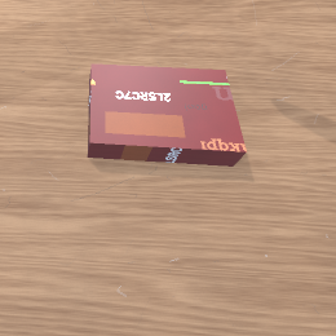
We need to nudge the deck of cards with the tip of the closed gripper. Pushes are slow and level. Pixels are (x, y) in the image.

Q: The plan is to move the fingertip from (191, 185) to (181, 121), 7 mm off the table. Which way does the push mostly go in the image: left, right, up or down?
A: up

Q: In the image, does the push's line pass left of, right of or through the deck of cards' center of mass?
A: Right of it

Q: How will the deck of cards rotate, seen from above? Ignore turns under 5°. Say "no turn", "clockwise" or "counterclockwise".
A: counterclockwise
